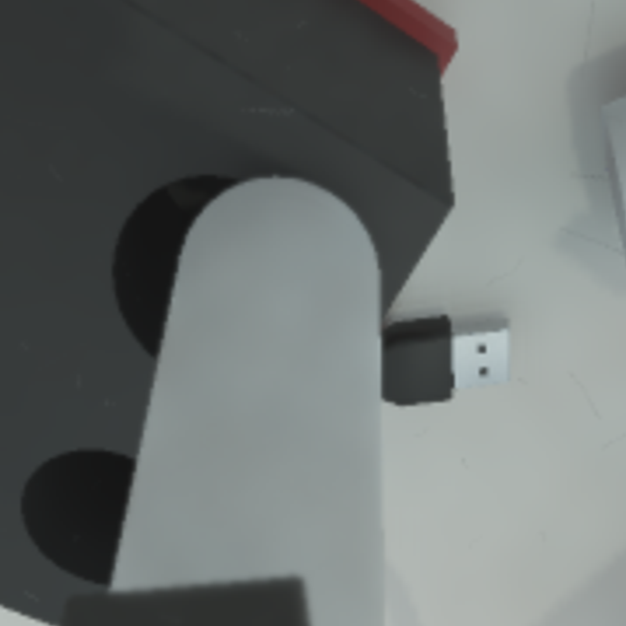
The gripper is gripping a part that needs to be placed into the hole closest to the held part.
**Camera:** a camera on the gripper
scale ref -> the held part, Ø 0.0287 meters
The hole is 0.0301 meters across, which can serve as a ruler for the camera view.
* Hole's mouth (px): (216, 288)
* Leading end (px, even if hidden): (279, 283)
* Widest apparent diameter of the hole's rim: 216 px
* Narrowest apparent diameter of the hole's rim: 199 px
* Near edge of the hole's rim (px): (227, 177)
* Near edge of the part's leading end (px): (294, 187)
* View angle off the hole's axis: 28°
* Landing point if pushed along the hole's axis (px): (279, 282)

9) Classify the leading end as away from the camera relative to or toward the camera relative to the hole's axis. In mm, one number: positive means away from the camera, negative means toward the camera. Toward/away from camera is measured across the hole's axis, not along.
-2.5
